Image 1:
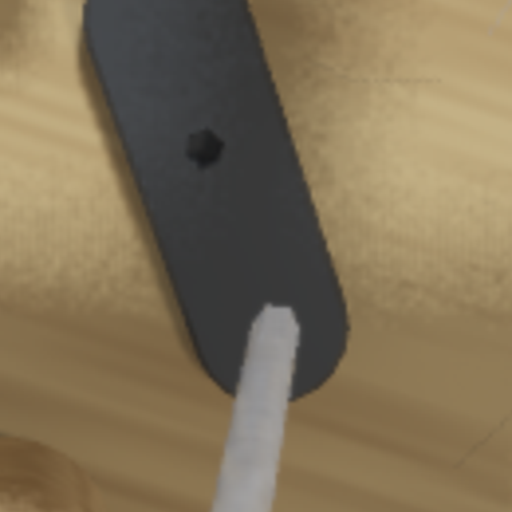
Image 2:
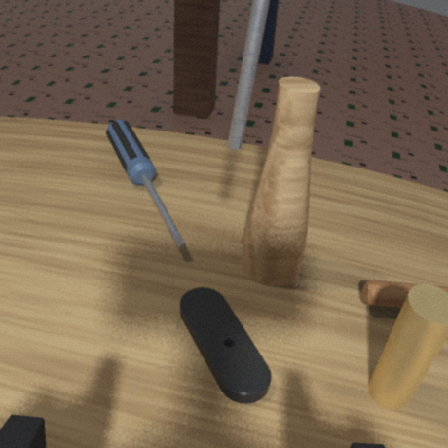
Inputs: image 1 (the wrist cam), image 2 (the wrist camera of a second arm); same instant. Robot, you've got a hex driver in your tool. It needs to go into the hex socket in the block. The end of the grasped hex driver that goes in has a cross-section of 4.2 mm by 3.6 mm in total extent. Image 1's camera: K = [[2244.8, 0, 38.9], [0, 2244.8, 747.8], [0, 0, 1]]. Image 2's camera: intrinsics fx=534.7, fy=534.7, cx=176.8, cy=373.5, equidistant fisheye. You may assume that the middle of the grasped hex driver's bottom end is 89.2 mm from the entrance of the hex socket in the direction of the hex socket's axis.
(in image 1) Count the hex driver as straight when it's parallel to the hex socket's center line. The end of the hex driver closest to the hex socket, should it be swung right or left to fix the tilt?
It should be swung left.
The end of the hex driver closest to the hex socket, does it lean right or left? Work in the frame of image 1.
It leans right.
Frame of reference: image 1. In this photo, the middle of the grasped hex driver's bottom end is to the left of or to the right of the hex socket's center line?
Right
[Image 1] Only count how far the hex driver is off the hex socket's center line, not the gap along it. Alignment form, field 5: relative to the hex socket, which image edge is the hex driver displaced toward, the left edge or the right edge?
Right edge
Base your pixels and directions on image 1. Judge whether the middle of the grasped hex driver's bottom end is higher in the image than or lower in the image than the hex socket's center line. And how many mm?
1 mm higher
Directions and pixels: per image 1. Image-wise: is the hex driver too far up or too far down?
Too far up
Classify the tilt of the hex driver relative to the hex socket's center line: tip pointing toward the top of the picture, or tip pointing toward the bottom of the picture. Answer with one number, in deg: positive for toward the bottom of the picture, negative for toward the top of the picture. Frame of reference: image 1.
-1.7
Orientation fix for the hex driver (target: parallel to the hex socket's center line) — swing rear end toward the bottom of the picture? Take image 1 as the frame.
No
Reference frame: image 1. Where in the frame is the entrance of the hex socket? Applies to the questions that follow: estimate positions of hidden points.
(204, 149)
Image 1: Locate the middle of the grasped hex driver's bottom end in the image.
(276, 325)
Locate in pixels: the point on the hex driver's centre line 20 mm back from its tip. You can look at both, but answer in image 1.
(263, 394)
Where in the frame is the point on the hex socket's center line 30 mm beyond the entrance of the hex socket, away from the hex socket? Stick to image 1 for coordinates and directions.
(207, 198)
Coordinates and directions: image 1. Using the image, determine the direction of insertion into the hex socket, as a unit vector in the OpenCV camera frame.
[0.05, -0.43, 0.90]
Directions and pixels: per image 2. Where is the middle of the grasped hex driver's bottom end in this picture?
(234, 147)
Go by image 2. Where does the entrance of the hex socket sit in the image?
(229, 342)
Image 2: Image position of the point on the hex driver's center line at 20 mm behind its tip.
(245, 85)
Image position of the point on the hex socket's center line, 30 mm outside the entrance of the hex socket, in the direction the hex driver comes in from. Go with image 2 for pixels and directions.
(235, 289)
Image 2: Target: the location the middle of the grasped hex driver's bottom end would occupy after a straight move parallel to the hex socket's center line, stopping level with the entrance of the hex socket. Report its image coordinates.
(216, 343)
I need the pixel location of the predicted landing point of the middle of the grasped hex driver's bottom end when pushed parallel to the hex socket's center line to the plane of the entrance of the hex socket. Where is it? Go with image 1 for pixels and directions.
(247, 144)
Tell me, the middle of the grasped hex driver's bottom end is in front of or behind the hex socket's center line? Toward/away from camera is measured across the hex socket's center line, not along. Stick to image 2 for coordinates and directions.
In front
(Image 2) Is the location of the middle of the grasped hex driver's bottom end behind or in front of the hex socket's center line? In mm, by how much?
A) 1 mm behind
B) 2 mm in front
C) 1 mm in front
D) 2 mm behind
B
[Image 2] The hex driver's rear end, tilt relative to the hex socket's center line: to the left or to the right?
Right
